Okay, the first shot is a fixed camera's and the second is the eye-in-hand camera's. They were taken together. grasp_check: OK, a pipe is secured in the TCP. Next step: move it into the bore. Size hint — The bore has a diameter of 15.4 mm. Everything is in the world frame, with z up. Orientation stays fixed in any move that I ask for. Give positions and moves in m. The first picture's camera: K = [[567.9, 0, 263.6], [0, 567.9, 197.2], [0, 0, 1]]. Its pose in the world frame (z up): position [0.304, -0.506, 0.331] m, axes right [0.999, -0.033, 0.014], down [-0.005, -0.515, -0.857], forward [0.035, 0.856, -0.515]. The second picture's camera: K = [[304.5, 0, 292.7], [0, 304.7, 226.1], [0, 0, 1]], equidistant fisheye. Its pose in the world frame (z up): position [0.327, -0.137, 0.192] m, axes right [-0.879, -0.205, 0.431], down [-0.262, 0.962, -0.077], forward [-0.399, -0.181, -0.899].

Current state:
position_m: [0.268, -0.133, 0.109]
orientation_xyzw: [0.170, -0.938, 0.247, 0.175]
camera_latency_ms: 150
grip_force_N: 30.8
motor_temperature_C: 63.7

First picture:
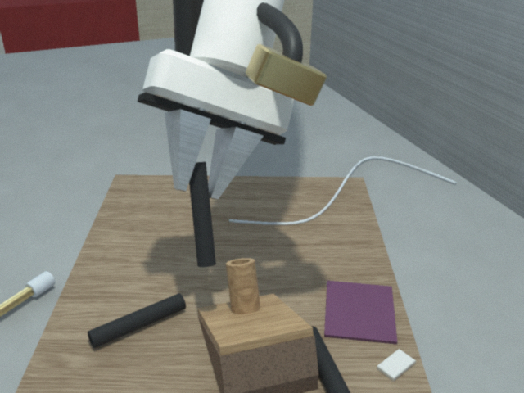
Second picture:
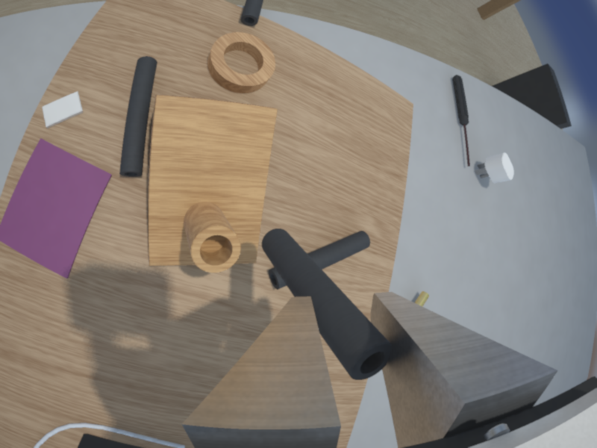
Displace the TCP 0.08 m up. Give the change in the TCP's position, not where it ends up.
[0.000, 0.000, 0.080]
